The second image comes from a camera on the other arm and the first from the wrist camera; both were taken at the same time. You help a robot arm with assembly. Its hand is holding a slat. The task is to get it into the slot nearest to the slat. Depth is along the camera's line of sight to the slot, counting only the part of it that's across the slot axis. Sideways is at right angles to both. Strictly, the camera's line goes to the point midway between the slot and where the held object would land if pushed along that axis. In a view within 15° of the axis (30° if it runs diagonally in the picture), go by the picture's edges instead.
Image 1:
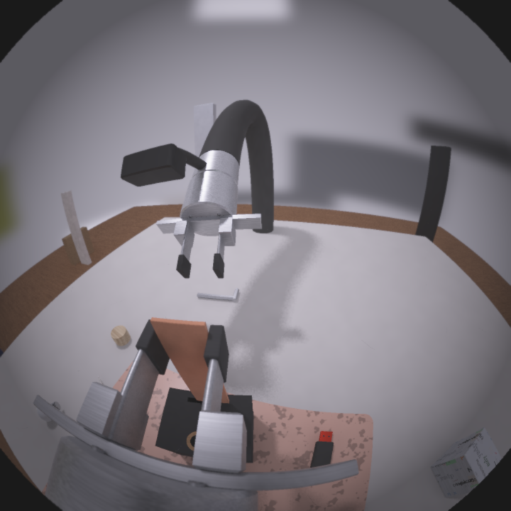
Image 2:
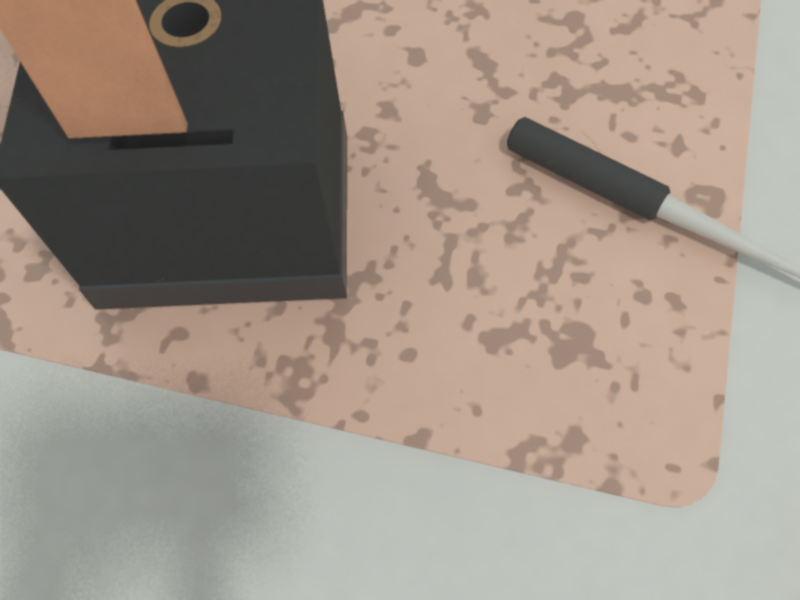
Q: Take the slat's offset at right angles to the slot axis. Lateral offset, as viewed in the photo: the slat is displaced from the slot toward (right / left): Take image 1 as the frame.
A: Right
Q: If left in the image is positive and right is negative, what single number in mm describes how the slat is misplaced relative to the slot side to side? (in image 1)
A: -6.7 mm
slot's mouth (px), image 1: [203, 401]
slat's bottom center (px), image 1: [213, 400]
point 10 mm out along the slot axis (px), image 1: [200, 397]
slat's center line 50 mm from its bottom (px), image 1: [198, 372]
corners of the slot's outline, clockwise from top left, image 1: [188, 397], [220, 400], [220, 405], [187, 401]
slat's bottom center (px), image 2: [128, 131]
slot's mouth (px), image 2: [170, 138]
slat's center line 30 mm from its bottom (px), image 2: [72, 25]
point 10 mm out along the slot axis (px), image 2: [156, 108]
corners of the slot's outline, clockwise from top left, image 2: [110, 134], [233, 128], [231, 142], [108, 149]
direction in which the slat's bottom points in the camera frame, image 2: [0.05, 0.46, 0.89]
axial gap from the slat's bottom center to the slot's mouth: 3.5 mm
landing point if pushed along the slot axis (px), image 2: [133, 141]
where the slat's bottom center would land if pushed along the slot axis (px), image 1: [213, 402]
